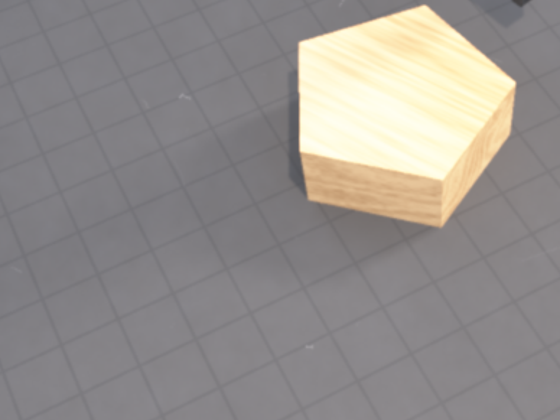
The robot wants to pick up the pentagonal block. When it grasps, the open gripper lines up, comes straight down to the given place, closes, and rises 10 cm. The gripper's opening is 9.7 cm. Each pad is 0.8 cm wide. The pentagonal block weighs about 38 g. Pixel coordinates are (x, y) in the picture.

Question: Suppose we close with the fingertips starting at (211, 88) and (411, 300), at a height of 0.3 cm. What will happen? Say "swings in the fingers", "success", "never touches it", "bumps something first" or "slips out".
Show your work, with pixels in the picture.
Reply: Way in: clear.
The fingers overlap it by 2.1 cm from their tips.
They meet a corner or a slope.
That's too steep for friction to hold.
Answer: slips out
